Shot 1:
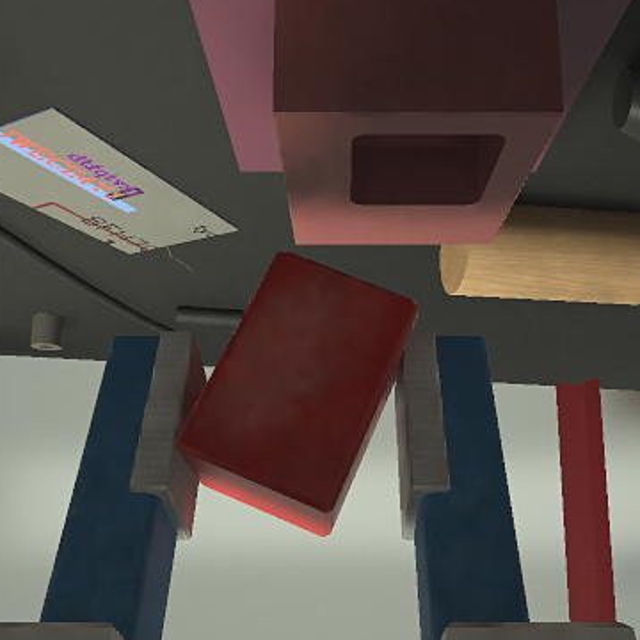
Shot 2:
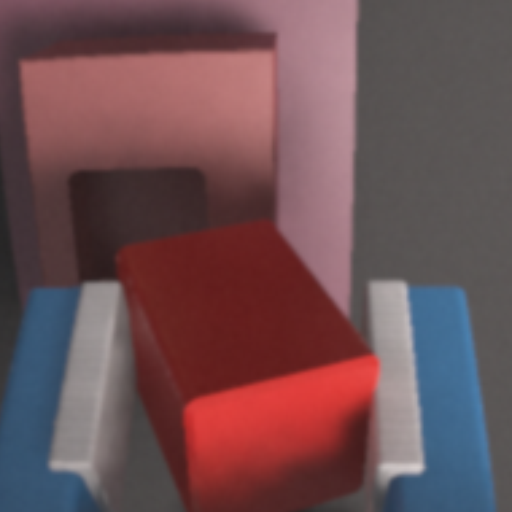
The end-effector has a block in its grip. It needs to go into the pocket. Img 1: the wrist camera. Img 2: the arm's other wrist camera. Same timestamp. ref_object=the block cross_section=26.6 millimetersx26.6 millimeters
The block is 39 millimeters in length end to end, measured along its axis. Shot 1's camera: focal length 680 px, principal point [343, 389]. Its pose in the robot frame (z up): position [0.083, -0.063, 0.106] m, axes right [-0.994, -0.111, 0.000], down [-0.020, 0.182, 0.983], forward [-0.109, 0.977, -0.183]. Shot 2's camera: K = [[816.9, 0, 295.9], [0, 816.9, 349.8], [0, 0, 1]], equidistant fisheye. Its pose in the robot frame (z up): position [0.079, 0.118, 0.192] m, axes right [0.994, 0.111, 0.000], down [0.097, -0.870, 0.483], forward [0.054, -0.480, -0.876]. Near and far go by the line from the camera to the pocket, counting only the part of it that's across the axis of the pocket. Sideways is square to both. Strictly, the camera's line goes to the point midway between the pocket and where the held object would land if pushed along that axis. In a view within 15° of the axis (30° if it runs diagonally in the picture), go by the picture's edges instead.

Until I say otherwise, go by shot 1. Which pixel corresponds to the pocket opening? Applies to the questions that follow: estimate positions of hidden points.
[421, 173]
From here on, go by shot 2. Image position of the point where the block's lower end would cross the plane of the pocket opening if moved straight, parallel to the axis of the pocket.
[213, 237]
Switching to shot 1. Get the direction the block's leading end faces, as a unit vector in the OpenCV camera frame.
[0.39, -0.86, 0.34]
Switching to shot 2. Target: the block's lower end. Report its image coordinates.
[198, 297]
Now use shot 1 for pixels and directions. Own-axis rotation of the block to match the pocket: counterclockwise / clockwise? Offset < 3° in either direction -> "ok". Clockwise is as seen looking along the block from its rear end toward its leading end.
ok
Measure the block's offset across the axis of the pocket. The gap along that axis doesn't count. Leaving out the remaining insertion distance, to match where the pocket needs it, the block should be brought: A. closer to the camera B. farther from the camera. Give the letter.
B
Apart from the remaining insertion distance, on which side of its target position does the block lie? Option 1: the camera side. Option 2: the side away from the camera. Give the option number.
1
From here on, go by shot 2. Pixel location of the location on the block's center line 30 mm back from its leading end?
[262, 413]
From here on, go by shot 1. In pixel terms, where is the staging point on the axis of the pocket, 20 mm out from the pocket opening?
[423, 270]
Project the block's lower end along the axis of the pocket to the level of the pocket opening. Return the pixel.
[345, 170]
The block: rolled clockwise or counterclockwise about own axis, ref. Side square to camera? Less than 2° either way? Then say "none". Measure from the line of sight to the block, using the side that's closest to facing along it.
Counterclockwise
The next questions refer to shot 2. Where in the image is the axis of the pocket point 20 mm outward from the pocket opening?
[120, 274]
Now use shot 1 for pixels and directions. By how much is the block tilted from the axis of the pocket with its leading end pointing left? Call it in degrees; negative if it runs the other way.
-22
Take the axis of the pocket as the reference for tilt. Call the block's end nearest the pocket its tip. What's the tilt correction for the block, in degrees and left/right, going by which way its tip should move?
22° left
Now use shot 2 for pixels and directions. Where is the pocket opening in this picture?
[139, 234]
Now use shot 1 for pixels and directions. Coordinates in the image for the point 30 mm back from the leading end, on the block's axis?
[278, 451]
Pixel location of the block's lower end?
[346, 308]
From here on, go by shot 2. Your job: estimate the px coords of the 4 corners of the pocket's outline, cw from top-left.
[66, 170], [205, 166], [211, 296], [80, 298]
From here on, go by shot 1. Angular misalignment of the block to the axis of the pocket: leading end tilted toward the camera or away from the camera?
Away
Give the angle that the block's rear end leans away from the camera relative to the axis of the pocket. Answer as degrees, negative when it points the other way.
-13
